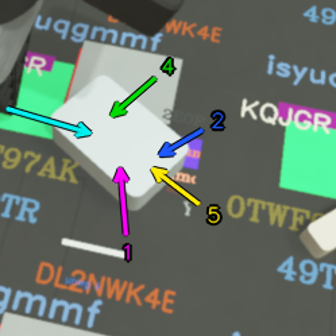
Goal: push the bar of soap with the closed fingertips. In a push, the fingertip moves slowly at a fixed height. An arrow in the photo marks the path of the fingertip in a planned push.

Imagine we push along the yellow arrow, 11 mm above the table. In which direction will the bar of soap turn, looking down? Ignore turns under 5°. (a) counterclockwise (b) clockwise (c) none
c
